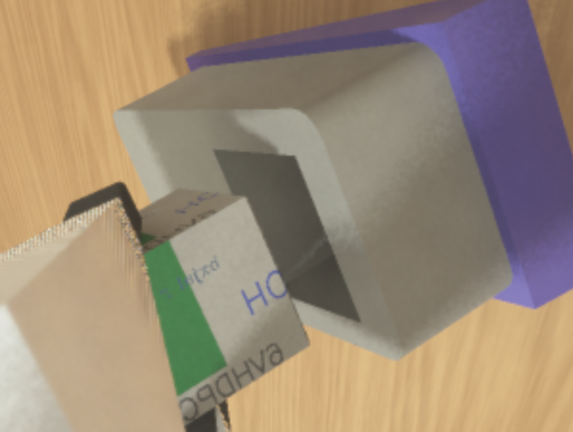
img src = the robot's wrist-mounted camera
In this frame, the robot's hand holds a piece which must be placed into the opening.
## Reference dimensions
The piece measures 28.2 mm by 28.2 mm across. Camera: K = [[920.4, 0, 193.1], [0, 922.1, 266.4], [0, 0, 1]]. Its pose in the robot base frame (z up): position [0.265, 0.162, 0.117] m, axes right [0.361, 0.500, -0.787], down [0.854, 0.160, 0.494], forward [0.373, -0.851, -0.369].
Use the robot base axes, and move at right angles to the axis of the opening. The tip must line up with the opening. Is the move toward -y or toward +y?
-y
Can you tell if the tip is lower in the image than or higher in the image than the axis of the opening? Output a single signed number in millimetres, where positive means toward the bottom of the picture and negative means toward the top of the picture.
+1.0
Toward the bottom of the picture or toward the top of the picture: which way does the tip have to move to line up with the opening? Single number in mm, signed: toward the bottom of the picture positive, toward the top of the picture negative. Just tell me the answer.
-1.0
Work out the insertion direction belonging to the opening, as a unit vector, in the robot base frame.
[-0.01, 0.09, -1.00]
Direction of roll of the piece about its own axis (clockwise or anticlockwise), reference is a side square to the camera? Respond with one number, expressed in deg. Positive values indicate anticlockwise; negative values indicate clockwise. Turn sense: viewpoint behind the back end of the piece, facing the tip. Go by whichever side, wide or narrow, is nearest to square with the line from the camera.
-19
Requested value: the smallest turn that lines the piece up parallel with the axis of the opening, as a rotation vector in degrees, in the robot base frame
[0, 0, 0]
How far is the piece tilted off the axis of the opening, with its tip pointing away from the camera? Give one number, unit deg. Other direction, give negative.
0
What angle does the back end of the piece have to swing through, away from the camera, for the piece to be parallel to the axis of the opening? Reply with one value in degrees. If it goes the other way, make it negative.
0
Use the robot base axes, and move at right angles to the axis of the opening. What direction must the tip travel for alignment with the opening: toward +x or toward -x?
+x
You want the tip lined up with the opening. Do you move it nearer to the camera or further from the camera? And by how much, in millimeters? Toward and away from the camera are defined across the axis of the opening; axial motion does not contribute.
further, 4.3 mm
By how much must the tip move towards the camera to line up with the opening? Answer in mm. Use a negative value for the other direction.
-4.3
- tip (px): [243, 261]
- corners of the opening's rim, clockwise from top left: [212, 149], [295, 155], [361, 323], [273, 291]
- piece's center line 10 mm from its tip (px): [197, 288]
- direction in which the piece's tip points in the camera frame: [0.83, -0.48, 0.29]
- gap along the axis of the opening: 11.2 mm
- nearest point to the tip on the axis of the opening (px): [233, 260]
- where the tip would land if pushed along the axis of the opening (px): [293, 231]
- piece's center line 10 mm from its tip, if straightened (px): [197, 288]
